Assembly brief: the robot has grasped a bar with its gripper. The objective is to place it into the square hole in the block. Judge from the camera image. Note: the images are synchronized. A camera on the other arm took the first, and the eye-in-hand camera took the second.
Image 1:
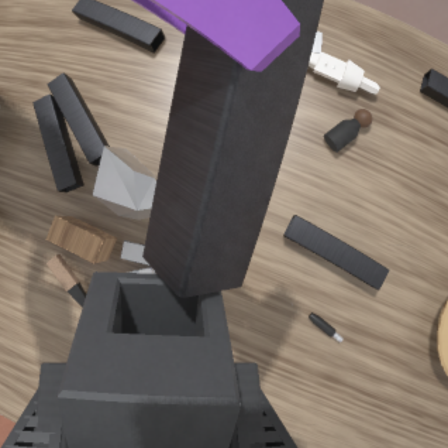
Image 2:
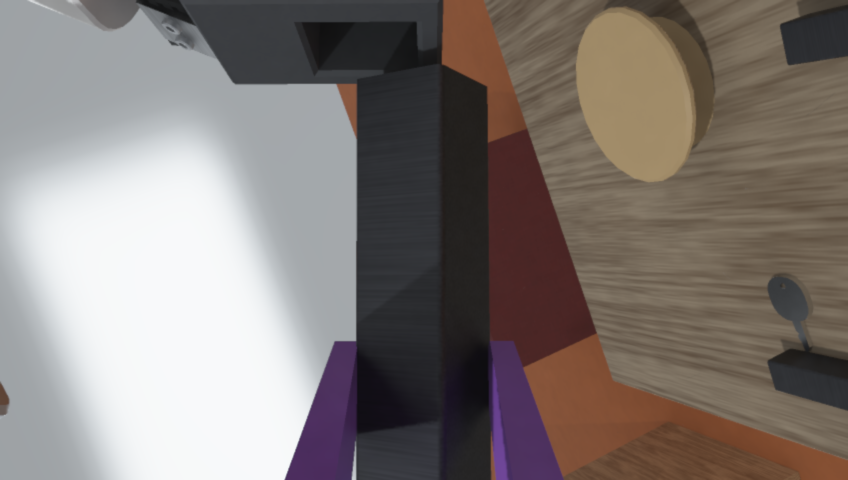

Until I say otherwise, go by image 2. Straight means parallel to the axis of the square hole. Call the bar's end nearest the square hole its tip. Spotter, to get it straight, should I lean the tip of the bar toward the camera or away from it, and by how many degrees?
Away from the camera, 9°

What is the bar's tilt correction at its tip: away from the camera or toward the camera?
The tip needs 9° away from the camera.

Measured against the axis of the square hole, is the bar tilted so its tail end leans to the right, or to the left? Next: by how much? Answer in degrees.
right, 1°

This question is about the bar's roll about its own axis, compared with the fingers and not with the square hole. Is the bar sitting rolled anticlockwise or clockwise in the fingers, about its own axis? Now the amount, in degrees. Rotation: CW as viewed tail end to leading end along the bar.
anticlockwise, 32°

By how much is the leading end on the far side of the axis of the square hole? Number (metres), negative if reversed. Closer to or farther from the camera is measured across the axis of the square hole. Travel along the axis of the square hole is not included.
0.0075

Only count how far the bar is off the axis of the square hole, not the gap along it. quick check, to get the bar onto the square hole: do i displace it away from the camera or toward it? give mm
toward the camera, 7.5 mm

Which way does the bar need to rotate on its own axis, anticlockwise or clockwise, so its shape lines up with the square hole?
clockwise
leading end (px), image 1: [192, 270]
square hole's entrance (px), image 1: [159, 304]
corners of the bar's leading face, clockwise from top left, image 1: [140, 255], [201, 248], [244, 286], [180, 298]
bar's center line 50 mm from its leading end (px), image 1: [240, 73]
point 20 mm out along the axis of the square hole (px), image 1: [162, 227]
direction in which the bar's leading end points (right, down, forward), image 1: [-0.17, 0.81, 0.56]
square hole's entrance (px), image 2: [363, 51]
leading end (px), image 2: [423, 83]
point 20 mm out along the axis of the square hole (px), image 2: [362, 151]
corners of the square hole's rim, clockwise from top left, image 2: [300, 24], [416, 24], [418, 74], [318, 74]
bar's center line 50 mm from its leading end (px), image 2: [424, 333]
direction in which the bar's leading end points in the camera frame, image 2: [0.00, -1.00, 0.06]
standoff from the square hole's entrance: 0.0031 m
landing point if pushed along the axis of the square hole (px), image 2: [423, 69]
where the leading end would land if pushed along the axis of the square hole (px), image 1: [191, 280]

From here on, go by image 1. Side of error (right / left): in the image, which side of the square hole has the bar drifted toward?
Right

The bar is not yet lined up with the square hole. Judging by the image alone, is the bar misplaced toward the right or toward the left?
Toward the right
